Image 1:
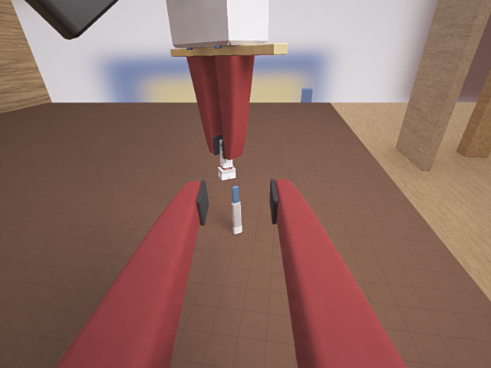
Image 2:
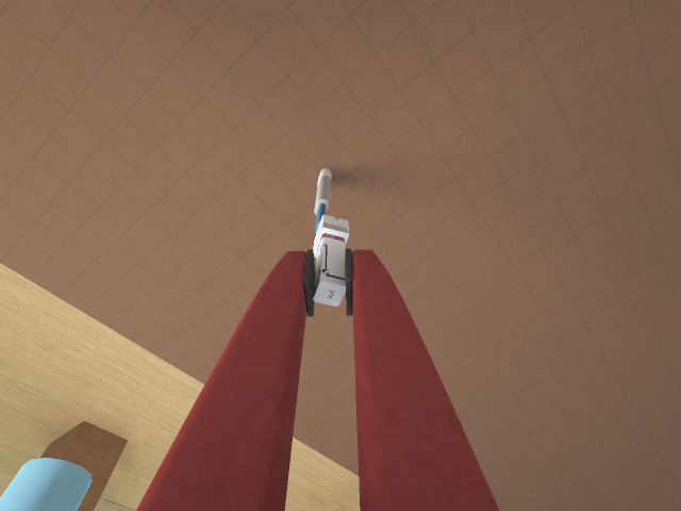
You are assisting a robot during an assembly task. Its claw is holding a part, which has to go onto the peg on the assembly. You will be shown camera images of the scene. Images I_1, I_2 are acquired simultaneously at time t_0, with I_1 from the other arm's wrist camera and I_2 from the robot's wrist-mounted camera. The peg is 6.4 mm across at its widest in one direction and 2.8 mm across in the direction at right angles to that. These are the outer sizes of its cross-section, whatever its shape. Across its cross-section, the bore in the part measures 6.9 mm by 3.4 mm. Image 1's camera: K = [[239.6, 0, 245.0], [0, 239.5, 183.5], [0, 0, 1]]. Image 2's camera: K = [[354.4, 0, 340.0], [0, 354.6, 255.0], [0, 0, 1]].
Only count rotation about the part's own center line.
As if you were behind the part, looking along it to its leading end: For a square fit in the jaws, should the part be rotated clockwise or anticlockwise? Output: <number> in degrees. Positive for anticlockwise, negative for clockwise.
19.0
